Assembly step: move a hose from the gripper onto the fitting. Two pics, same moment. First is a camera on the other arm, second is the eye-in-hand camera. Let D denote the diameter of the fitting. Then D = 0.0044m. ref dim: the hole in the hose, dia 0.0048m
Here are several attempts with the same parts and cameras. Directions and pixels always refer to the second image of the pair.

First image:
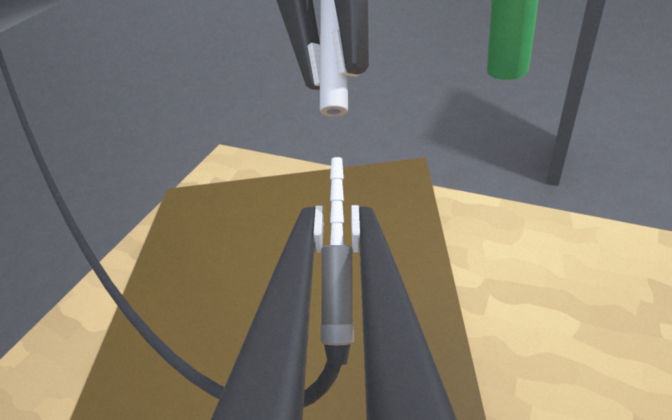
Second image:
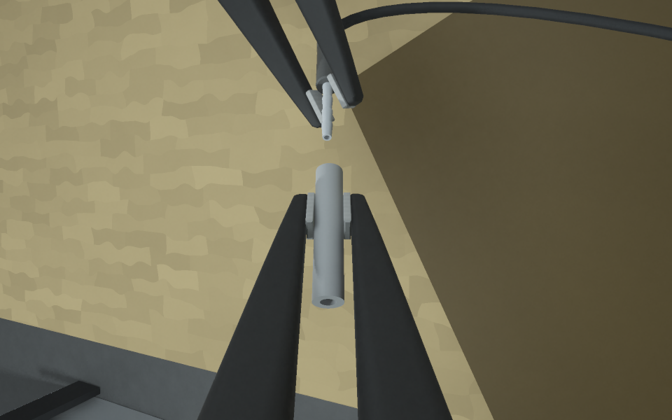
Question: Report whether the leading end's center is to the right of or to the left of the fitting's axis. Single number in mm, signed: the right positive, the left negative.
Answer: 1
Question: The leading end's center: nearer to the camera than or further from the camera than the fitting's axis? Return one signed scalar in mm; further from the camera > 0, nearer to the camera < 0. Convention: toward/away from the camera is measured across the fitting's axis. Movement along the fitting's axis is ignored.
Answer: 0
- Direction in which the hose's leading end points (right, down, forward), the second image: [0.00, -0.82, 0.57]

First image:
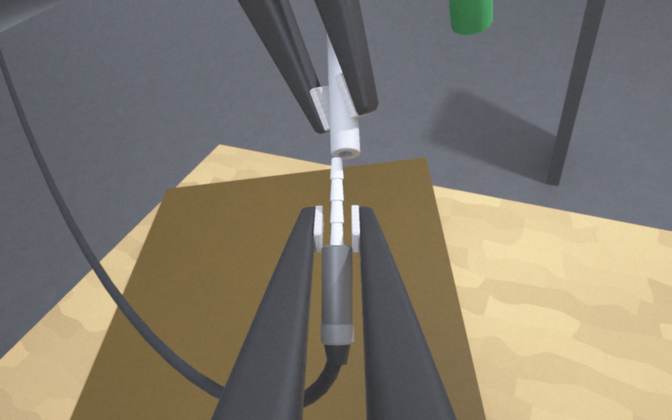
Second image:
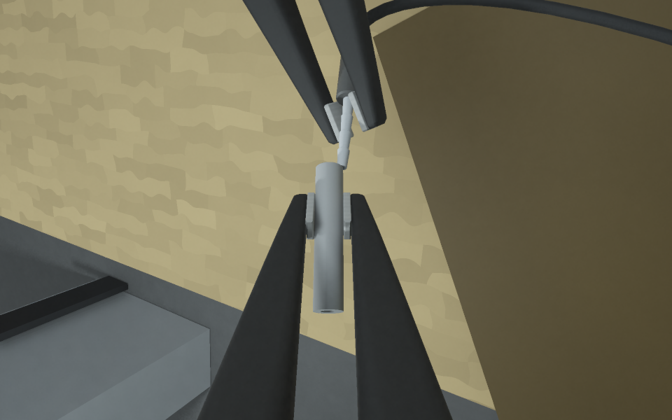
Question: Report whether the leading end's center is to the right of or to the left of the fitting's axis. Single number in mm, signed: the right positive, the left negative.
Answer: -4
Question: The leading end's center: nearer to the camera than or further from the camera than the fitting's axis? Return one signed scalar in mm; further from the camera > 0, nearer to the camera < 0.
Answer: 0
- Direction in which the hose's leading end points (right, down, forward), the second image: [0.00, -0.93, 0.36]

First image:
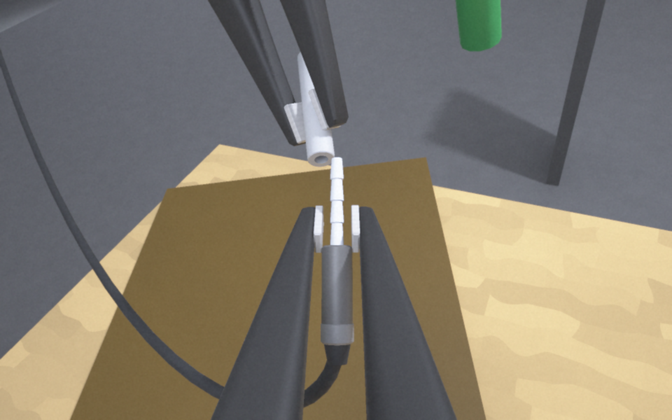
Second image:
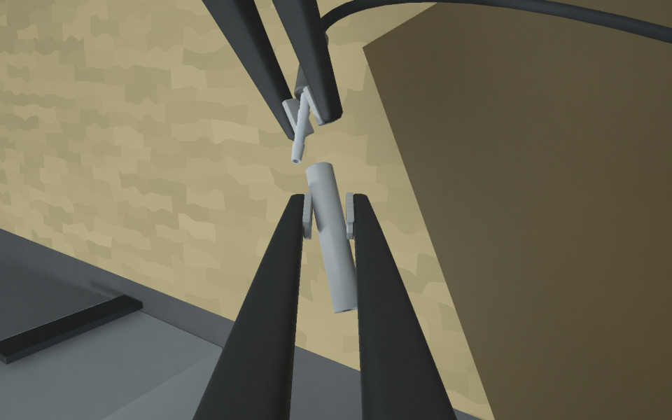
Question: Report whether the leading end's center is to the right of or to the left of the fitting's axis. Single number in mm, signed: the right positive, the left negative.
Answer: 8
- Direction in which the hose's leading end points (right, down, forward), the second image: [-0.20, -0.93, 0.31]

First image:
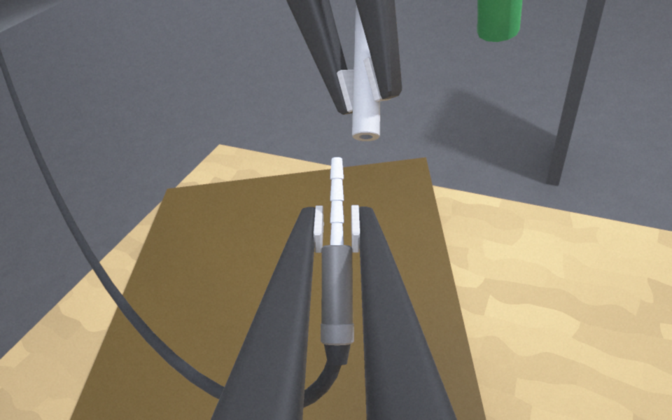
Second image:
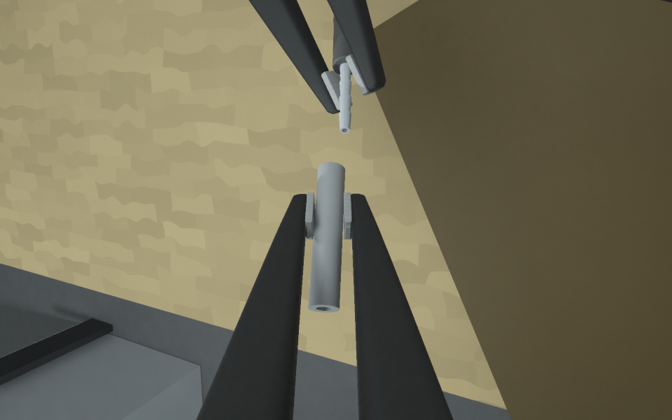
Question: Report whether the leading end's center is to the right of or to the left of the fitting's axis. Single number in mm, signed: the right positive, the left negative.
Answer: -4
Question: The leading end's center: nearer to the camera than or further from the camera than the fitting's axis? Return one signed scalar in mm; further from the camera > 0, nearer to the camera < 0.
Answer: 10
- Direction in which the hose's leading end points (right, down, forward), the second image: [0.04, -0.90, 0.44]
